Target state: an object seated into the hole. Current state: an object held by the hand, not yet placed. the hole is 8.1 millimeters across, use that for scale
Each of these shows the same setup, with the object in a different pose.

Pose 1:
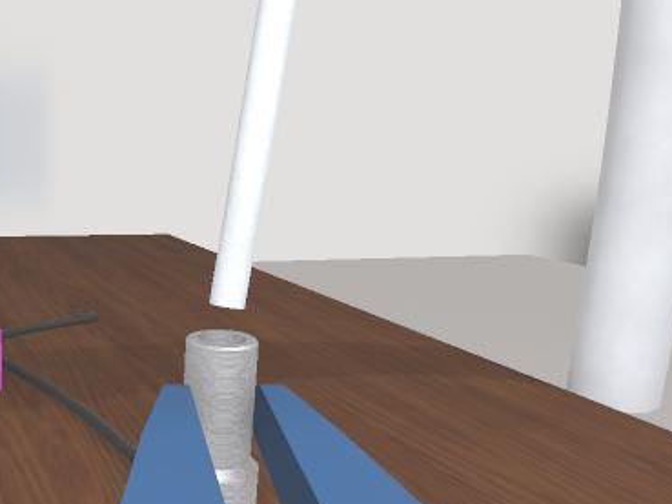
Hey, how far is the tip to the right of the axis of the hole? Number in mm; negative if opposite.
0

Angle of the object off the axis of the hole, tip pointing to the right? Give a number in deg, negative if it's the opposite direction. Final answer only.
-6

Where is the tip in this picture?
(226,305)

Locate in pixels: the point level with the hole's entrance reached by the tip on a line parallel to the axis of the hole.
(225,331)

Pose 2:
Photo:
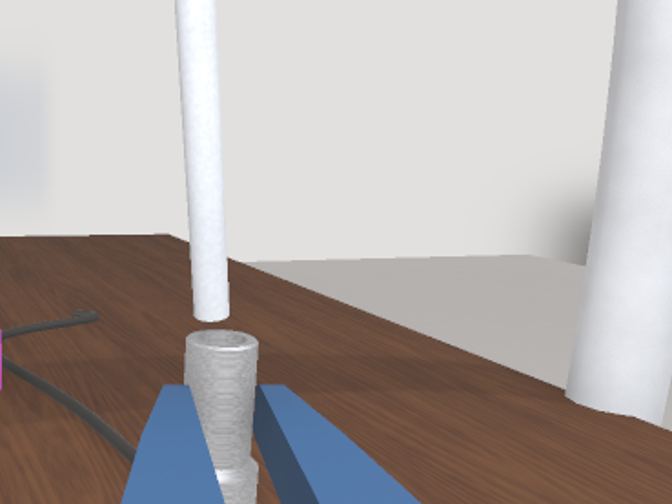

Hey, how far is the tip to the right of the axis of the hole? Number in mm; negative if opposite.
-2

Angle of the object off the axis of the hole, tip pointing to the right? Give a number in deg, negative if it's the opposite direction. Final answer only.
6

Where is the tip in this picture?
(211,314)

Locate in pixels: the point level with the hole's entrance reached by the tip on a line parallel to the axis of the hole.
(211,329)

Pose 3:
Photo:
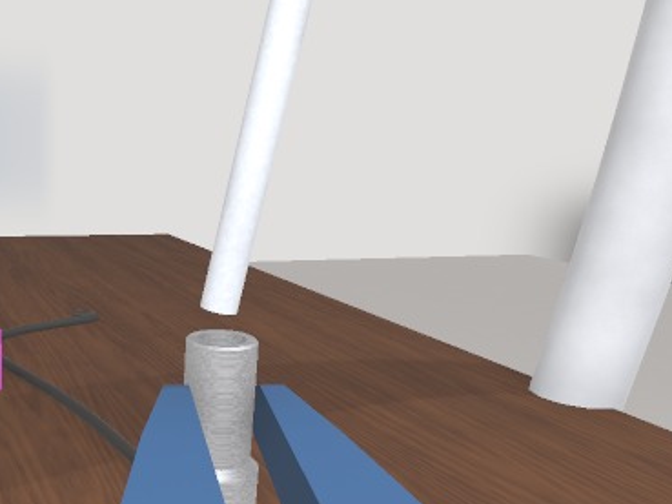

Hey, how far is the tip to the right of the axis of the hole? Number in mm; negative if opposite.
-1

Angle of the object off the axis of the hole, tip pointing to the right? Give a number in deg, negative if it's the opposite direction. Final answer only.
-10

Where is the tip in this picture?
(218,309)

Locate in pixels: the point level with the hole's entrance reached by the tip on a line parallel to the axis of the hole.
(216,341)

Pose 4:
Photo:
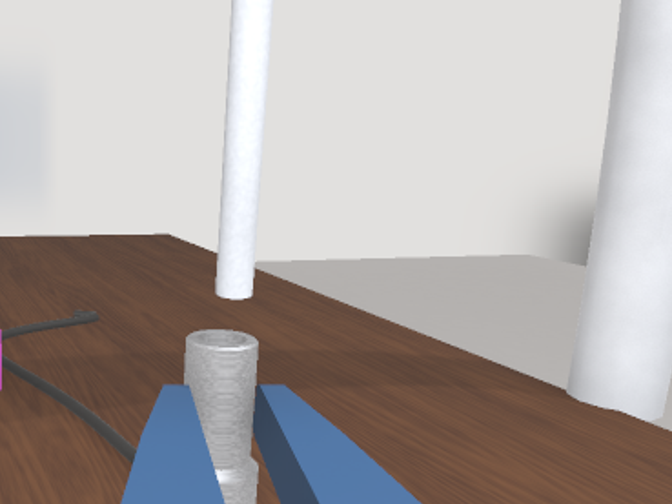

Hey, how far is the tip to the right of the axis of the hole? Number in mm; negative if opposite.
1

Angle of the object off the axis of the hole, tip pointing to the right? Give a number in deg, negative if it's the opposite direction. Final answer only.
0

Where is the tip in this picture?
(233,293)

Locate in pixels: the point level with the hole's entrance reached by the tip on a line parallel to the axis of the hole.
(231,337)

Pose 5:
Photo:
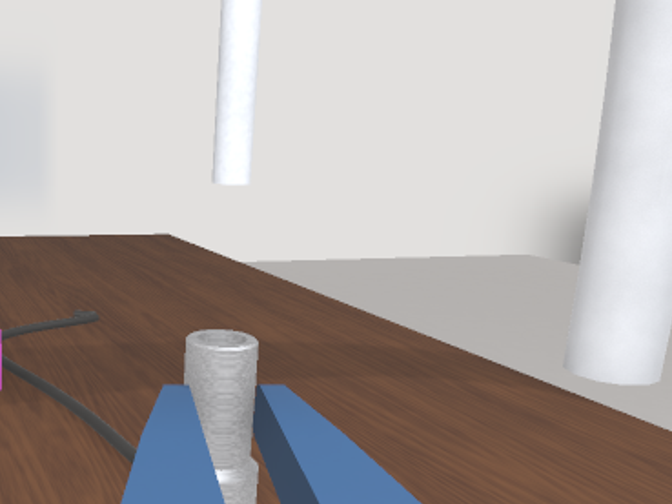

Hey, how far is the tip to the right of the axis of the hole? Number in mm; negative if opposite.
0

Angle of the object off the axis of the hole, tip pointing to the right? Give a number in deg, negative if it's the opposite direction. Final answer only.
0

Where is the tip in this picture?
(231,183)

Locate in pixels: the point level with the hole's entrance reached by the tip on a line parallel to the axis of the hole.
(222,338)

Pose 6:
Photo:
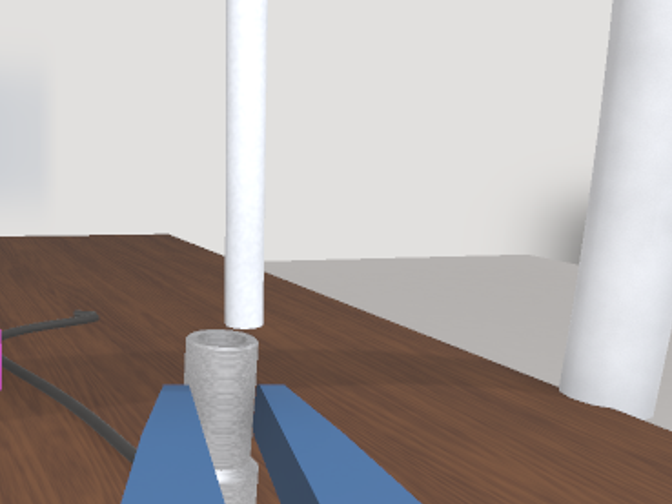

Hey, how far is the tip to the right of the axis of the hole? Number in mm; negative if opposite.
3

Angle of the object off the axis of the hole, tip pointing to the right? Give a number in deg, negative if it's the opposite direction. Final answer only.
3

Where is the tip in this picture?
(244,324)

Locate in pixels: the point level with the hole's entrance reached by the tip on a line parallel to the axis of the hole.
(242,343)
